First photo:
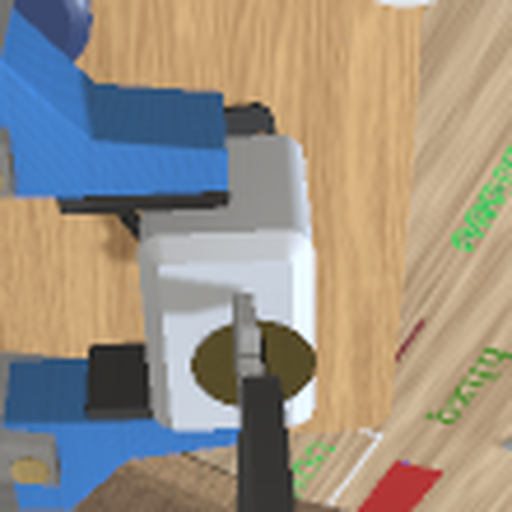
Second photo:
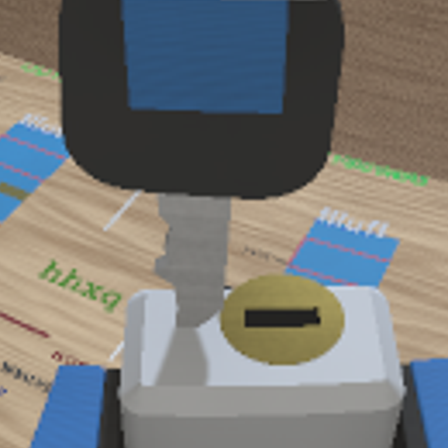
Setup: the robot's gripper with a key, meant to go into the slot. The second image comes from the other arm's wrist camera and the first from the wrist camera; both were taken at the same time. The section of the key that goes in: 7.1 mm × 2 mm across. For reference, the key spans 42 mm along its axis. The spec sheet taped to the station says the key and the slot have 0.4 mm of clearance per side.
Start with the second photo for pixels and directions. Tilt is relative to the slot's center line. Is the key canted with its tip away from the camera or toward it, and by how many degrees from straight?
Tip toward the camera, 2°
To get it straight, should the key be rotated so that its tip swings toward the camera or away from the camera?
Away from the camera
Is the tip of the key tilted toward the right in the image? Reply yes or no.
no
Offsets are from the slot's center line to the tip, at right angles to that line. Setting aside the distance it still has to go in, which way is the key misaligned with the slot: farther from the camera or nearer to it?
Nearer
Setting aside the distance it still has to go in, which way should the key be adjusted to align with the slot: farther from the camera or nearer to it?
Farther
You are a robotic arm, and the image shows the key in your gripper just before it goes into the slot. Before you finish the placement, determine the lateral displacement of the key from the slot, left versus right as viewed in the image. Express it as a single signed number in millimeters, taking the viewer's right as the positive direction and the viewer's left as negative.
-9.8 mm
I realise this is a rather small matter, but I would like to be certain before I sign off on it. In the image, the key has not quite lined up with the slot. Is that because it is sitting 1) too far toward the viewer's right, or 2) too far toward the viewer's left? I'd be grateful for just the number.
2
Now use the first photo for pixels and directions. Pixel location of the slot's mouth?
x=253, y=365
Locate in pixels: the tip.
x=243, y=300
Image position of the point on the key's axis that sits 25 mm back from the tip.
x=259, y=488
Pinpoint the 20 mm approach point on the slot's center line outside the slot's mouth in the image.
x=257, y=504
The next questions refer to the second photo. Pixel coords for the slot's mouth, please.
x=282, y=318
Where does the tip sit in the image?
x=187, y=320
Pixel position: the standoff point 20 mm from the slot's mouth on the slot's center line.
x=292, y=178
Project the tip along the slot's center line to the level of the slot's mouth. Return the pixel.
x=187, y=324
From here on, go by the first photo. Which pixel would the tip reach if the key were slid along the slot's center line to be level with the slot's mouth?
x=243, y=296
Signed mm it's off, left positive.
0.9 mm
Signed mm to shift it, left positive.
-0.9 mm
